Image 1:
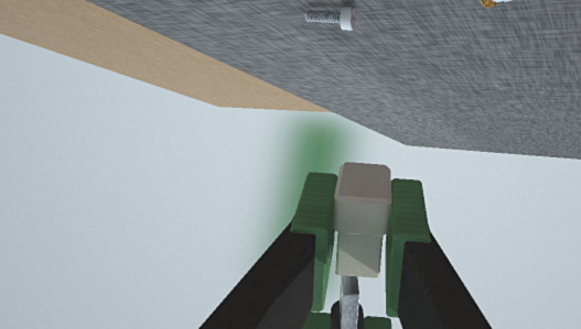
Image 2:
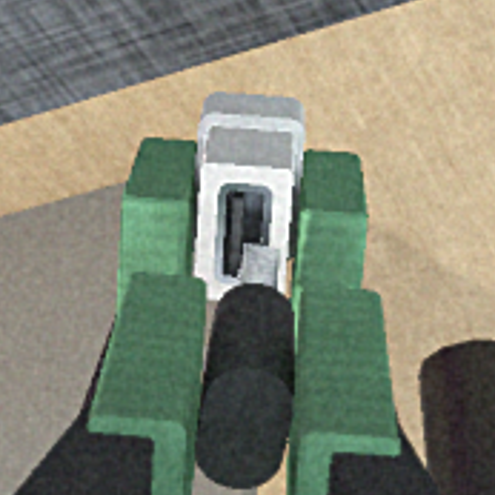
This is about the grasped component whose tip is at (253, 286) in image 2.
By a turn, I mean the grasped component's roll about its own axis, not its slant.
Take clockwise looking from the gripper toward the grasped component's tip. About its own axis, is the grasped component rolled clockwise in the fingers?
Yes
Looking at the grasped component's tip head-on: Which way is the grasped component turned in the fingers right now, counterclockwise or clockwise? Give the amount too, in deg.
Counterclockwise, 6.9 deg
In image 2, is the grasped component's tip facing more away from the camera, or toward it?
Away
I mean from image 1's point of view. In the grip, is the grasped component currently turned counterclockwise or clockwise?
Counterclockwise
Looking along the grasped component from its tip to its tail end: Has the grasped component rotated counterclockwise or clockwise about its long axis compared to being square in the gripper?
Counterclockwise
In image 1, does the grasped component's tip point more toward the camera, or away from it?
Toward
